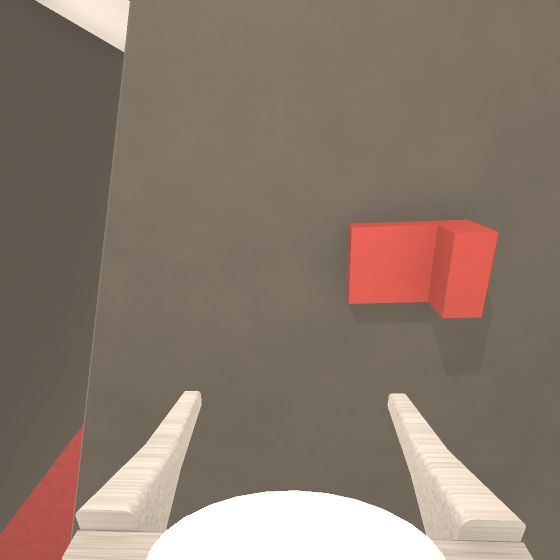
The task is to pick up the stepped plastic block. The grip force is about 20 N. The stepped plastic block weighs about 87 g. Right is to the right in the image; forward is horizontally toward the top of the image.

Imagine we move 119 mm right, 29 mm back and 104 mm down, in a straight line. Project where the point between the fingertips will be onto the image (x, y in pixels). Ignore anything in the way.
[473, 327]

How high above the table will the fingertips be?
40 mm

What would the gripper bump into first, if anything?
Nothing
